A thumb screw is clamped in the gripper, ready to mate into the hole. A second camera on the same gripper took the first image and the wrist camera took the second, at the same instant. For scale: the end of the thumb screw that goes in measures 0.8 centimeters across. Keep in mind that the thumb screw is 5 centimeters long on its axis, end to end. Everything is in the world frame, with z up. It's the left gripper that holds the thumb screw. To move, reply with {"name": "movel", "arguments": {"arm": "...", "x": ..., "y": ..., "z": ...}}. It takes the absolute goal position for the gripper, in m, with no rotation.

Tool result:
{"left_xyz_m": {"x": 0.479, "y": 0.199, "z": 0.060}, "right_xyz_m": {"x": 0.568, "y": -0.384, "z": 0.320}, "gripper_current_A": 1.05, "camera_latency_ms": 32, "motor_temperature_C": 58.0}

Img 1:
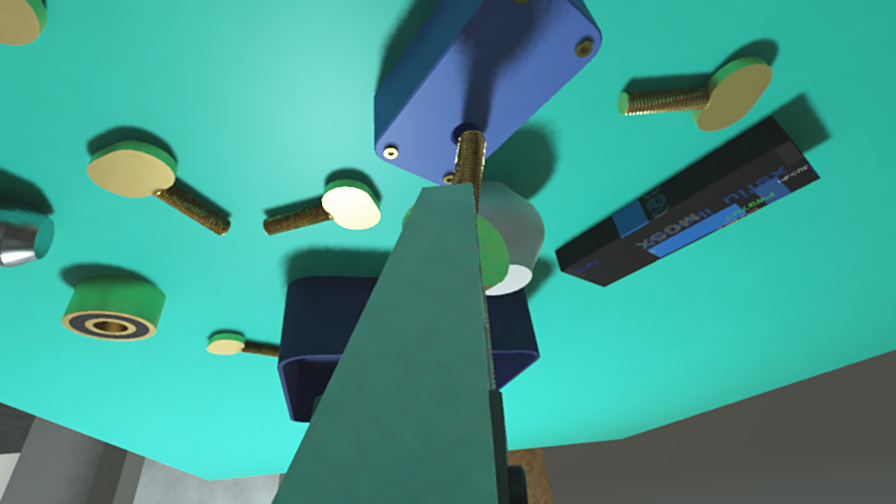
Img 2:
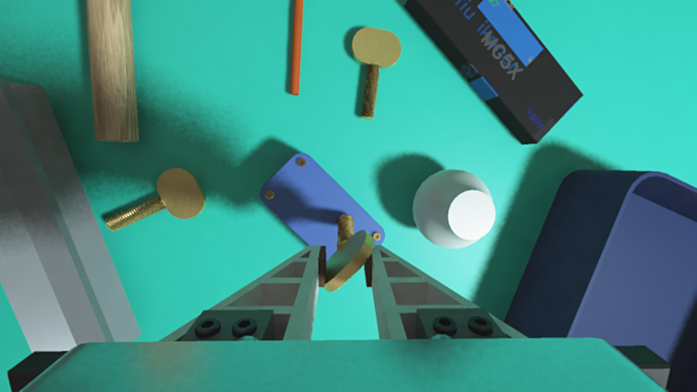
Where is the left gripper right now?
{"x": 0.479, "y": 0.199, "z": 0.060}

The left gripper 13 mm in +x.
{"name": "movel", "arguments": {"arm": "left", "x": 0.492, "y": 0.199, "z": 0.060}}
